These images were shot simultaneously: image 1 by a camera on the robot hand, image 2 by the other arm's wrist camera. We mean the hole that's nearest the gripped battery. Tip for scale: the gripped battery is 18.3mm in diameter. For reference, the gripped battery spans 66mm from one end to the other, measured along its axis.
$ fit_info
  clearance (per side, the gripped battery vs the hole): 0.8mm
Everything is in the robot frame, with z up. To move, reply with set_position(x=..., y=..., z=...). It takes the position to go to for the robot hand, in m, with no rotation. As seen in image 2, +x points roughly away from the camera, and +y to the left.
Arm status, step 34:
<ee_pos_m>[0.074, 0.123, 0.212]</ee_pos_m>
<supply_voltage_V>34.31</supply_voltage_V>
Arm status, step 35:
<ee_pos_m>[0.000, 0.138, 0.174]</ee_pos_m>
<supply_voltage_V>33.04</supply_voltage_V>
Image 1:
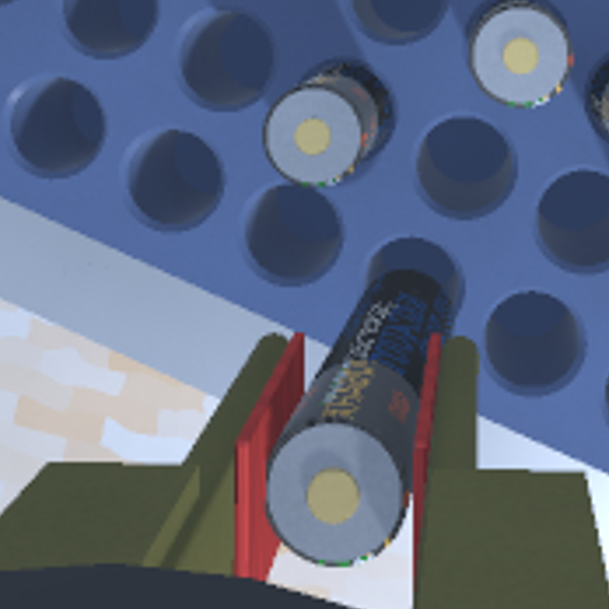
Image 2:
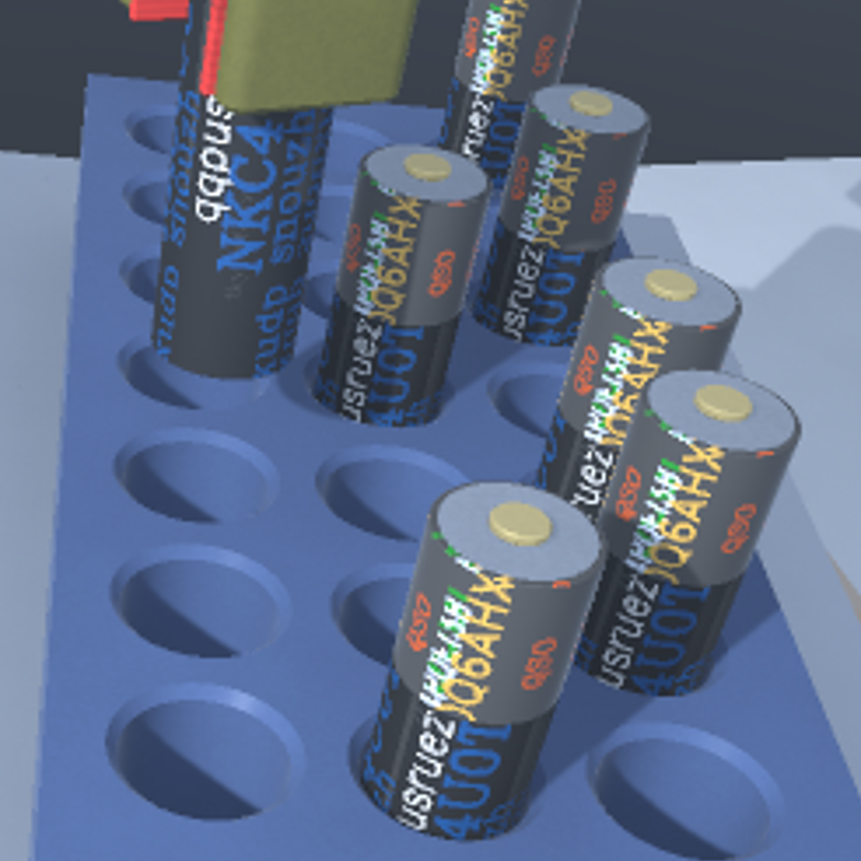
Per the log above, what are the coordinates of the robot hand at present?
[0.000, 0.138, 0.174]
